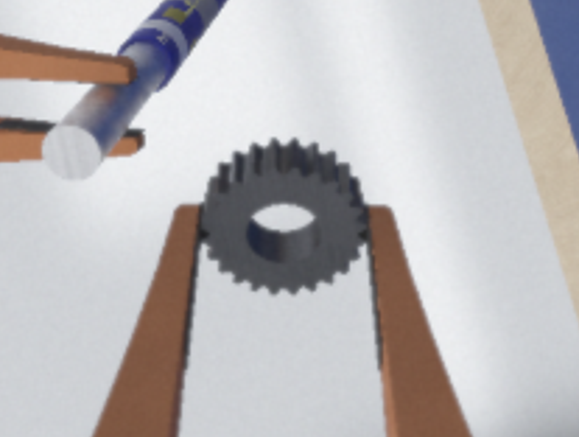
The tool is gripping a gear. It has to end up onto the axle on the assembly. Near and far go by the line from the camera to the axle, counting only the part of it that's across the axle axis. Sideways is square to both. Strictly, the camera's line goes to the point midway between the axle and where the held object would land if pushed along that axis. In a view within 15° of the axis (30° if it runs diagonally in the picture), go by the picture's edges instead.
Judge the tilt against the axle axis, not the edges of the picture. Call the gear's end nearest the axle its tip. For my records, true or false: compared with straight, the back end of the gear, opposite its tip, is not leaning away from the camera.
False
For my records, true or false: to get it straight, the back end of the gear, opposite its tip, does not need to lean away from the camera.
True
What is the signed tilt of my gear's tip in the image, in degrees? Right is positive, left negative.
-12°
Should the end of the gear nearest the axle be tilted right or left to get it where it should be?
right
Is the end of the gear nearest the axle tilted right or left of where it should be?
left
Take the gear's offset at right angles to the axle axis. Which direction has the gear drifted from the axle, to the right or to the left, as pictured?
It has drifted to the right.
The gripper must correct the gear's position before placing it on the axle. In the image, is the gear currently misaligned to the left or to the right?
To the right
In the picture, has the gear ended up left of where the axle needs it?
No
